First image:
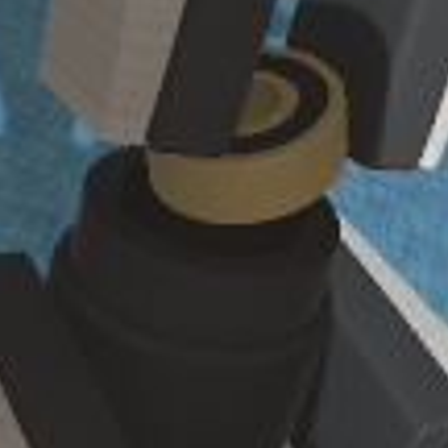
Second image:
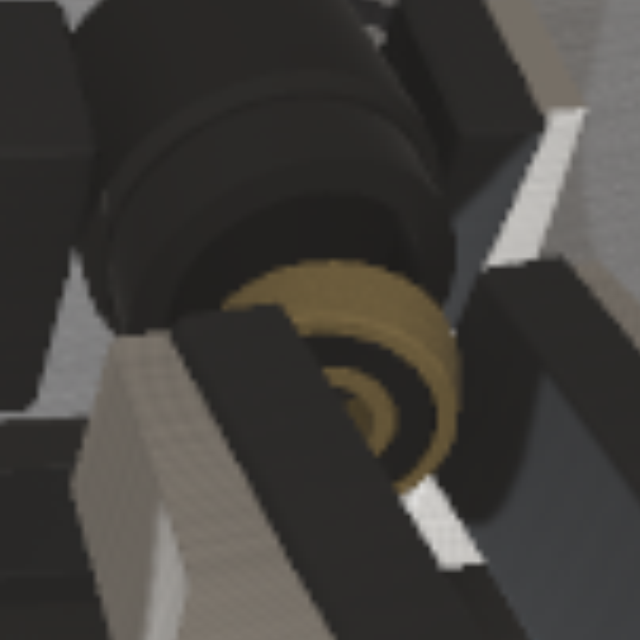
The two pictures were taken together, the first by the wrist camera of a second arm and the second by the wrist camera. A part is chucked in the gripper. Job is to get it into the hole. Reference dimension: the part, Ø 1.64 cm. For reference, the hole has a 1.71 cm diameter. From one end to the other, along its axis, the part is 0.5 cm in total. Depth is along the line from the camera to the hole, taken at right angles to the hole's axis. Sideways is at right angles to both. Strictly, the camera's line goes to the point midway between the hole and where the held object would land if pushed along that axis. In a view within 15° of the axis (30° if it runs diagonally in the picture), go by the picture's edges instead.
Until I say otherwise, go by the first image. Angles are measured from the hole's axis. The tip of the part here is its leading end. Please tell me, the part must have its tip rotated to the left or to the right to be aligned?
To the left.
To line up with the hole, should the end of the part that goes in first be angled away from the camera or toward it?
toward
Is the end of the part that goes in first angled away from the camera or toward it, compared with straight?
away
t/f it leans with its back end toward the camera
true
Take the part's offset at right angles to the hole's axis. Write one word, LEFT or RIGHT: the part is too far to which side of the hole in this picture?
RIGHT
